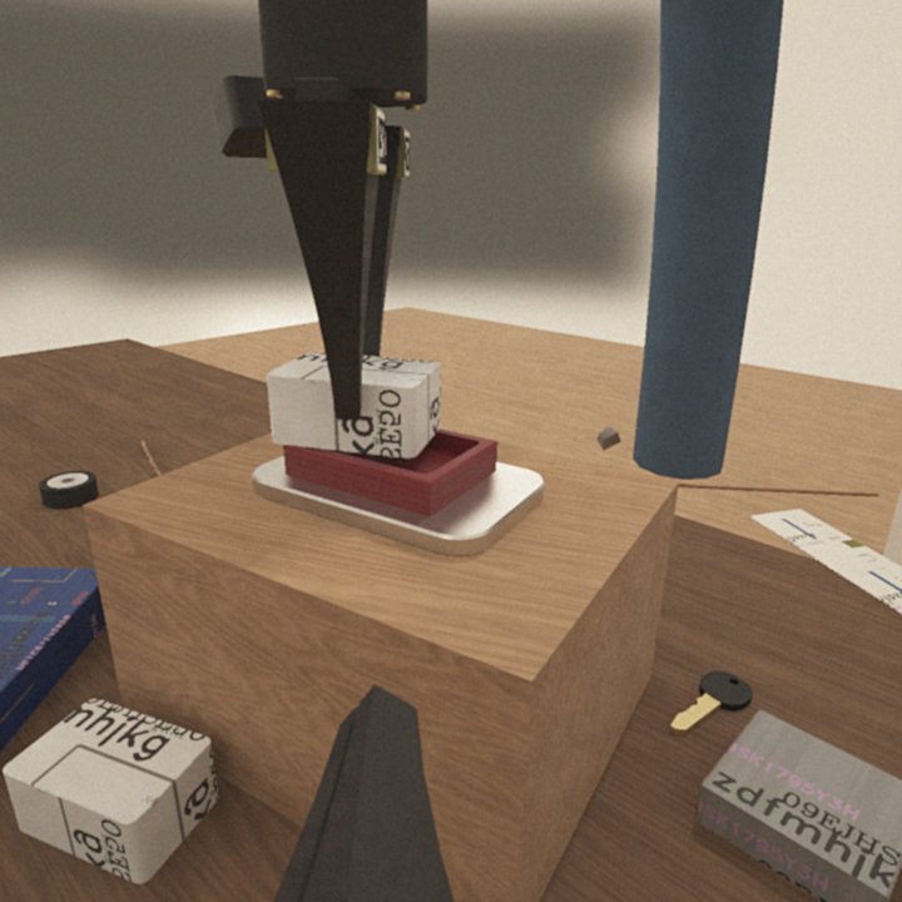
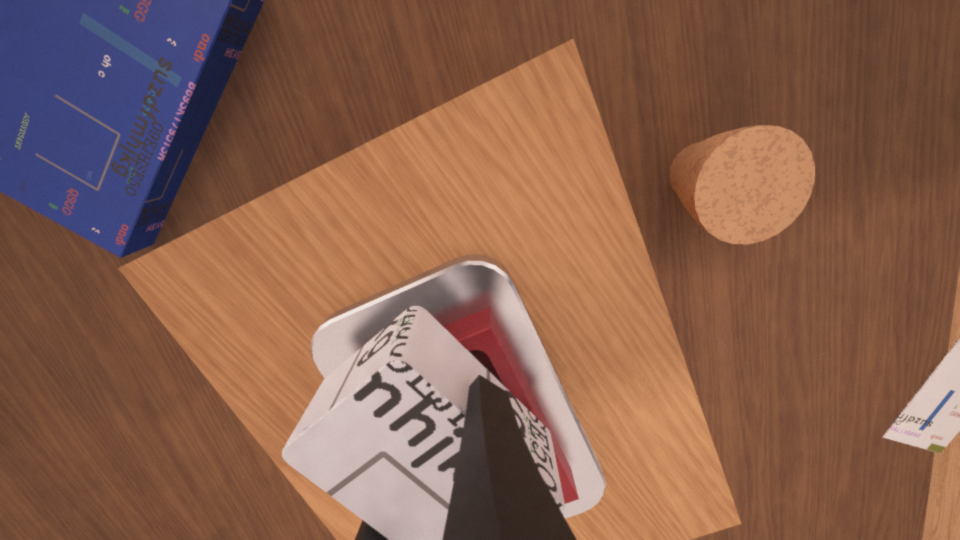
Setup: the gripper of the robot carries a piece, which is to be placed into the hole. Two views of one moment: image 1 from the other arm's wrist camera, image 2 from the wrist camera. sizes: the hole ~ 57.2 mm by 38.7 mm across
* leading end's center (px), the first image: [359, 433]
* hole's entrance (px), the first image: [391, 442]
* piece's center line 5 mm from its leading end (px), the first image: [358, 421]
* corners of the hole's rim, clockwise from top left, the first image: [299, 442], [363, 415], [483, 441], [427, 475]
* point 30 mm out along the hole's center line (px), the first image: [390, 364]
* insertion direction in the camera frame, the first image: [-0.02, 0.93, 0.36]
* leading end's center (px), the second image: [439, 410]
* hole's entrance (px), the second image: [463, 449]
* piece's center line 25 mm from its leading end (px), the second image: [428, 481]
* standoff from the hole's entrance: 0.3 mm
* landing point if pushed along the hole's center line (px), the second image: [439, 409]
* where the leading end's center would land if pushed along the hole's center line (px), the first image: [359, 434]

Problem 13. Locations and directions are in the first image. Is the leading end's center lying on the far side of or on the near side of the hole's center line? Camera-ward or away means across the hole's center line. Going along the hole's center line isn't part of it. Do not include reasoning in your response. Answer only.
far side

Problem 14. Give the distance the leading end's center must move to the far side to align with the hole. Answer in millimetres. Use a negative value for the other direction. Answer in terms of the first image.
-9.1

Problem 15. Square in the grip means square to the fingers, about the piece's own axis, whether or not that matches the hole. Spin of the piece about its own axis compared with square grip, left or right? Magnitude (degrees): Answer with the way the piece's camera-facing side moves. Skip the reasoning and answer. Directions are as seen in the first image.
left, 12 degrees

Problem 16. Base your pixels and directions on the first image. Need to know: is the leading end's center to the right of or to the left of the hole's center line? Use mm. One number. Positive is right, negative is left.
-12.2

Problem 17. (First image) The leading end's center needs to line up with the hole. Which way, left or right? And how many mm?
right, 12.2 mm

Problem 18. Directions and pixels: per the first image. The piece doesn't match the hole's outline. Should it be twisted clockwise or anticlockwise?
clockwise

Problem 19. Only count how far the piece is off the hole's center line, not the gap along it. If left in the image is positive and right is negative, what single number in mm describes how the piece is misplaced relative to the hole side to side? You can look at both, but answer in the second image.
+7.9 mm

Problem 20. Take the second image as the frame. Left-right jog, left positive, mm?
-7.9 mm
